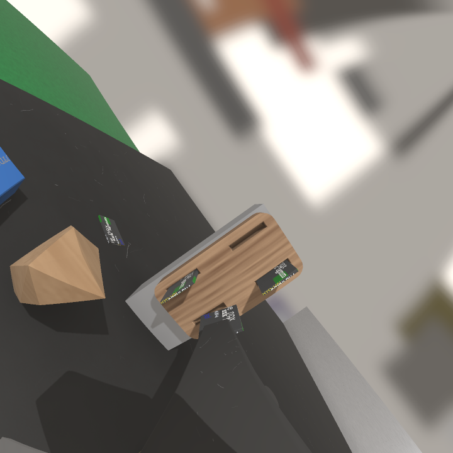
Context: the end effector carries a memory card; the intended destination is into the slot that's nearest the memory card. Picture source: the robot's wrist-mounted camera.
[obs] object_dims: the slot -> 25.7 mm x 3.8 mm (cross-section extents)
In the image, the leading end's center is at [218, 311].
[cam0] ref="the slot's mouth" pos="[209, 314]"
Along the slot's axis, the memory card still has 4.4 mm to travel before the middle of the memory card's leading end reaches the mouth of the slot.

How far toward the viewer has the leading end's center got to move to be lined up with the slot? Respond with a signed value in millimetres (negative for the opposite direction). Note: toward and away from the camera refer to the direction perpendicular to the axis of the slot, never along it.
-5.2
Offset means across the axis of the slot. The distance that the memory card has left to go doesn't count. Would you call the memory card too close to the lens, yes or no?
Yes
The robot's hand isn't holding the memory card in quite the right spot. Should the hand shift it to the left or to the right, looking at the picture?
It should shift it to the left.
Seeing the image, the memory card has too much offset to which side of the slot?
The right
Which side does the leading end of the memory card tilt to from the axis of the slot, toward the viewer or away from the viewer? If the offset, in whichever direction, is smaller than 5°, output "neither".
neither
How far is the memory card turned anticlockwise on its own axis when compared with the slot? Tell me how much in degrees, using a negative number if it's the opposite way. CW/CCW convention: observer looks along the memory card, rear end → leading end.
-16.2
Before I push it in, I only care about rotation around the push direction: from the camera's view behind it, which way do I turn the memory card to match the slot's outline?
Counterclockwise
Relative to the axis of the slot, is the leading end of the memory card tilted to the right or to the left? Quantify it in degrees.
left, 2.0°
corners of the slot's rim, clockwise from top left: [192, 321], [223, 302], [226, 307], [195, 325]
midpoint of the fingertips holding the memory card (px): [219, 330]
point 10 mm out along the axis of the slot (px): [208, 322]
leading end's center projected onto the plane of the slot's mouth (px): [219, 308]
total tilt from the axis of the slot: 3.2°
